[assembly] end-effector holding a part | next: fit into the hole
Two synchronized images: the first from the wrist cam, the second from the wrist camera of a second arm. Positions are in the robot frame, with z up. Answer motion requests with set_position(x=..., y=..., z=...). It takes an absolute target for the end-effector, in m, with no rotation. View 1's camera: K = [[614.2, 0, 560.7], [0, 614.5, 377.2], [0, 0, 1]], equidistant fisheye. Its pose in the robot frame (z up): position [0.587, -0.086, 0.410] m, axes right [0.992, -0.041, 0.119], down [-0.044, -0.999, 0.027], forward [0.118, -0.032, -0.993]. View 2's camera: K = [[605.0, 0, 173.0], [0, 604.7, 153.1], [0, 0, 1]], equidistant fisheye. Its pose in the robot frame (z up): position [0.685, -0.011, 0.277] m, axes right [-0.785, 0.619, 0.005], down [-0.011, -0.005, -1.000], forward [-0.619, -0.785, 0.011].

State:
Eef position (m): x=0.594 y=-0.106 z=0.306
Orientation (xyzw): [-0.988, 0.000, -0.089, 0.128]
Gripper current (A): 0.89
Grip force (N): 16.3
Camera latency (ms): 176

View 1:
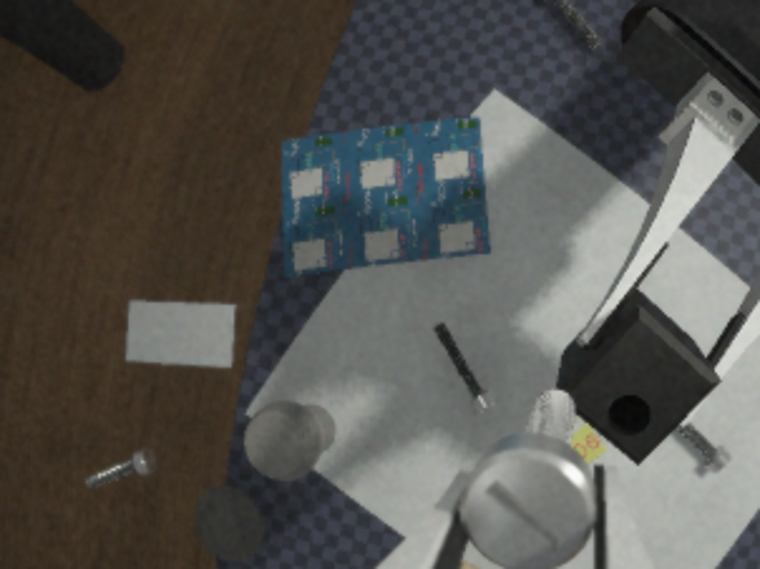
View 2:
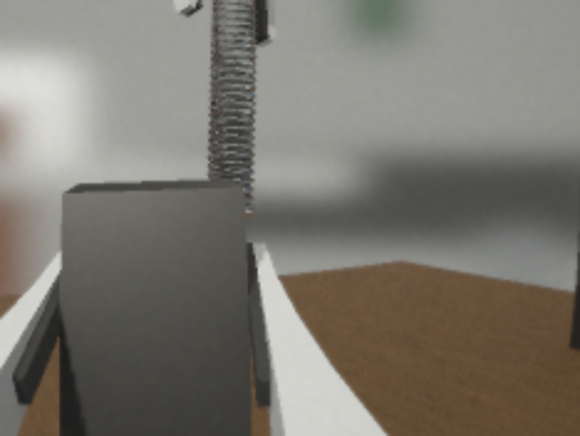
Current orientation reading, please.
[-0.988, 0.000, -0.089, 0.128]
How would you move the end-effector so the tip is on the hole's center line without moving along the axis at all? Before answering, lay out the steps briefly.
Now at x=0.594 y=-0.106 z=0.306
Move by x=0.017 y=-0.003 z=0.003
x: 0.594 + 0.017 = 0.611
y: -0.106 - 0.003 = -0.109
z: 0.306 + 0.003 = 0.309
Answer: set_position(x=0.611, y=-0.109, z=0.309)
